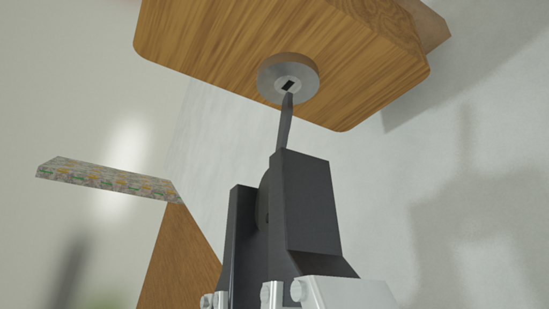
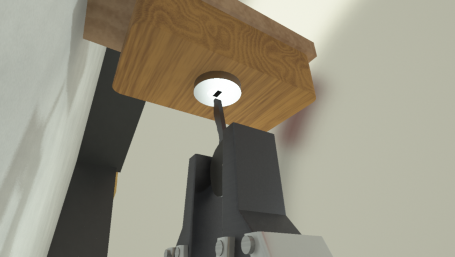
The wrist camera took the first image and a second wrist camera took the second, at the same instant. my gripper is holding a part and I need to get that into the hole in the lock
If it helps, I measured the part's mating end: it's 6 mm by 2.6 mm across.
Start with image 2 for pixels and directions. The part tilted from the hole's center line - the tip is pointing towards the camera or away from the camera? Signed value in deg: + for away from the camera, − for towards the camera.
14

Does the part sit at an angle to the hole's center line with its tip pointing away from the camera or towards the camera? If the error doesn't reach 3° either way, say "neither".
Away

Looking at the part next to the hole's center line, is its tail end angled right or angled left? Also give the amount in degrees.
7° right

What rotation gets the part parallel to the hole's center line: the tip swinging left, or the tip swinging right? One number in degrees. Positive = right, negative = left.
7

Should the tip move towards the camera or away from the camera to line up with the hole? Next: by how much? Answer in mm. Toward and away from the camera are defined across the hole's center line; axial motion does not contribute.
0.0 mm
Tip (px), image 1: (289, 93)
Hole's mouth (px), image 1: (287, 85)
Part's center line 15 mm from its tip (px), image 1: (285, 125)
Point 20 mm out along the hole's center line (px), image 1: (288, 123)
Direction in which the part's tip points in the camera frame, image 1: [0.14, -0.95, 0.27]
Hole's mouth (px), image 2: (217, 93)
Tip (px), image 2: (216, 99)
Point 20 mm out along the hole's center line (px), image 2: (217, 123)
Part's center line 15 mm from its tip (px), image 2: (219, 118)
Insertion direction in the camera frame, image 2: [-0.01, -0.88, 0.48]
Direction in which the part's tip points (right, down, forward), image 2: [-0.14, -0.74, 0.66]
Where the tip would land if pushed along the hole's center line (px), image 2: (216, 93)
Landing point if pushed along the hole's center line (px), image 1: (289, 85)
